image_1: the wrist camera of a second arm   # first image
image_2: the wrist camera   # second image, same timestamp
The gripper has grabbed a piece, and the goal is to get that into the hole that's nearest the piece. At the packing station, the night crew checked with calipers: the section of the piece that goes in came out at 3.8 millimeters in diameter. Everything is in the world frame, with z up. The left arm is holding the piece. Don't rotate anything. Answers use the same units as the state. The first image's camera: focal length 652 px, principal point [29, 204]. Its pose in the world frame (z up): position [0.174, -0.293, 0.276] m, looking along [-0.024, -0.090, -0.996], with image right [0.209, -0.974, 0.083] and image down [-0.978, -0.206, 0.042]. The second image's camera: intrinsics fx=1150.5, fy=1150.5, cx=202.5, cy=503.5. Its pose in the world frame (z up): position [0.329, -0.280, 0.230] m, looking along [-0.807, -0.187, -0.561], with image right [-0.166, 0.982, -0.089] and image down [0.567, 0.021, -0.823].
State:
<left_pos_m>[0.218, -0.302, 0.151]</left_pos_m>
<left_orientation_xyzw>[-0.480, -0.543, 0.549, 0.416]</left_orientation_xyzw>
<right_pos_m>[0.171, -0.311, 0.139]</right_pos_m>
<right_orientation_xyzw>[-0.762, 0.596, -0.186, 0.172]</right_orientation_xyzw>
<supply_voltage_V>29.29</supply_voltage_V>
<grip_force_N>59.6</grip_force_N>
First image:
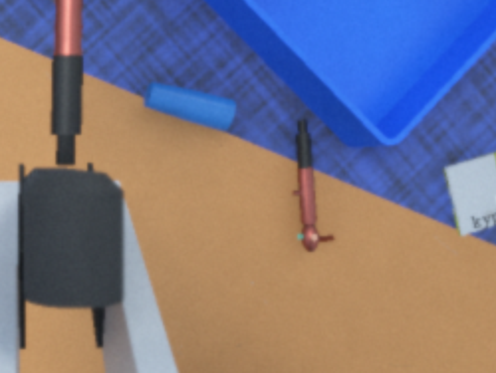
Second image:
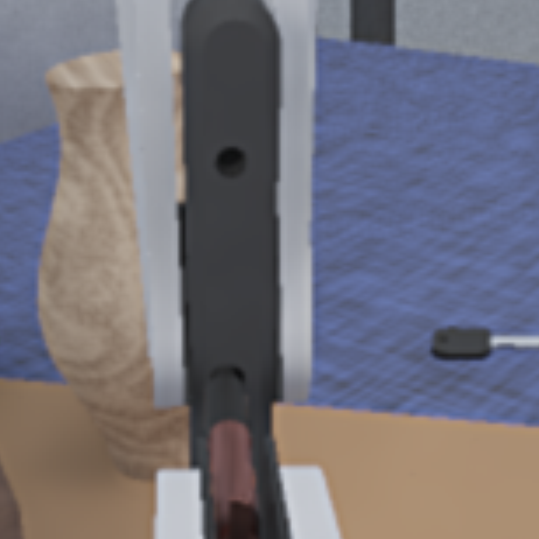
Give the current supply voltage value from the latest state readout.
29.29 V
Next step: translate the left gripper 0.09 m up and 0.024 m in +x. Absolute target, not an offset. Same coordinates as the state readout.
[0.242, -0.302, 0.241]
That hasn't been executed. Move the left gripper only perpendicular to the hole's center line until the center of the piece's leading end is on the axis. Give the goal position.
[0.218, -0.301, 0.150]
